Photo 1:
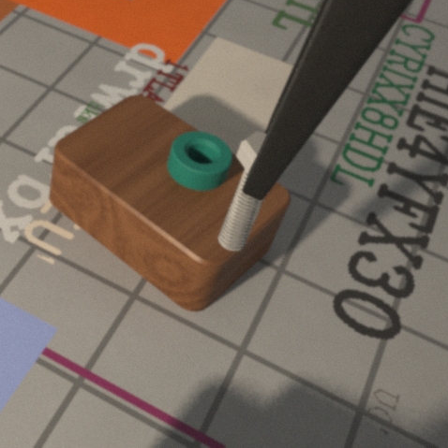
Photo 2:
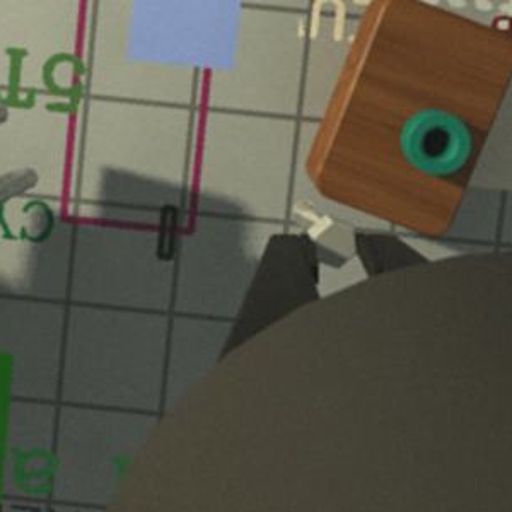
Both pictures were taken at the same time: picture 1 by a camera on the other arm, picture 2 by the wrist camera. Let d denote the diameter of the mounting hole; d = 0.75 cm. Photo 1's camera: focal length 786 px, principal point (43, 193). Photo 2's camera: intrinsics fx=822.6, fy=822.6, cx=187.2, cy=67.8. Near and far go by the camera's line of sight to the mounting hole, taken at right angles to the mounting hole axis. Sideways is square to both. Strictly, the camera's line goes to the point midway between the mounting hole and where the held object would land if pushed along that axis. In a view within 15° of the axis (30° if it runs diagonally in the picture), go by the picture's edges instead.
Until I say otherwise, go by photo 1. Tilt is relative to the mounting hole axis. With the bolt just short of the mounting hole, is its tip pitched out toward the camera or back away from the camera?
Out toward the camera
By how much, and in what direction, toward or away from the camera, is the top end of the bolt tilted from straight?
7° away from the camera
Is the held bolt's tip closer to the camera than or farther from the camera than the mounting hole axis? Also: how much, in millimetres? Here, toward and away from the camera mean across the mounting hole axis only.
closer, 35.3 mm
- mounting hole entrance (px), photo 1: (202, 151)
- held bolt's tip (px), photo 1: (231, 241)
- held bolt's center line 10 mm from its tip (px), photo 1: (244, 208)
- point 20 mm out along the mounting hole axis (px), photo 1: (220, 91)
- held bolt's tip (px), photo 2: (303, 212)
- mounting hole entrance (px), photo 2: (439, 144)
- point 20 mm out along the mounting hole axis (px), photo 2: (465, 159)
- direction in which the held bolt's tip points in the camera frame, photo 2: [-0.11, -0.08, 0.99]
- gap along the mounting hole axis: 9.0 mm
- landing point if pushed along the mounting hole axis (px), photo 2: (299, 203)
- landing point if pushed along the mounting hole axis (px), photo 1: (221, 266)
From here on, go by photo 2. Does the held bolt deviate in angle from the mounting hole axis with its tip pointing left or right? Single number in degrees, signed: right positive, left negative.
-7
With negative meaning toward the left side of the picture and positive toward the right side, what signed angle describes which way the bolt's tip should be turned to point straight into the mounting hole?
+7°
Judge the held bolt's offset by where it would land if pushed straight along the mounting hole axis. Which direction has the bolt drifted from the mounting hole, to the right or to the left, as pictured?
It has drifted to the left.
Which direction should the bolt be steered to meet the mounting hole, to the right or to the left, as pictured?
It should be steered to the right.
